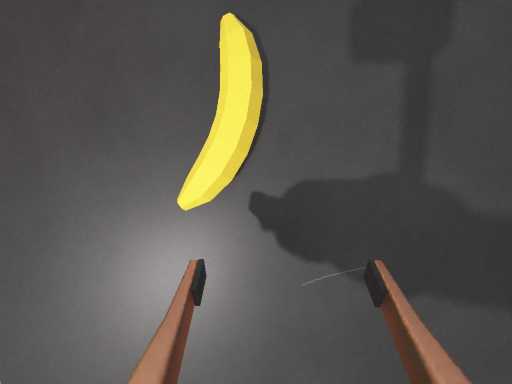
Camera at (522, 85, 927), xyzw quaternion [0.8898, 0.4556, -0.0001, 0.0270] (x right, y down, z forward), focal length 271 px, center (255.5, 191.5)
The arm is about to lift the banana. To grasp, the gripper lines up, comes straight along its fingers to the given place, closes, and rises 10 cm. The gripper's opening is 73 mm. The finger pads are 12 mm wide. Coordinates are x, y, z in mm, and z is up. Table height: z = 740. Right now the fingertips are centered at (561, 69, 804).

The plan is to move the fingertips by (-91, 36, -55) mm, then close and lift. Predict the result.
It's held firmly, and lifts cleanly.

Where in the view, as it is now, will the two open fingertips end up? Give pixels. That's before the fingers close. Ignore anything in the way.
(185, 95) and (297, 94)

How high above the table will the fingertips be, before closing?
9 mm

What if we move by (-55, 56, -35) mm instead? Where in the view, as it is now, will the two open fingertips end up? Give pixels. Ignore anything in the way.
(240, 114) and (369, 113)

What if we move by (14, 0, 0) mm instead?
(223, 292) and (383, 293)

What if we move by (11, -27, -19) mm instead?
(185, 301) and (322, 302)

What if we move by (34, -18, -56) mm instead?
(231, 295) and (340, 296)

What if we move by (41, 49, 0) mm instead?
(344, 278) and (507, 279)
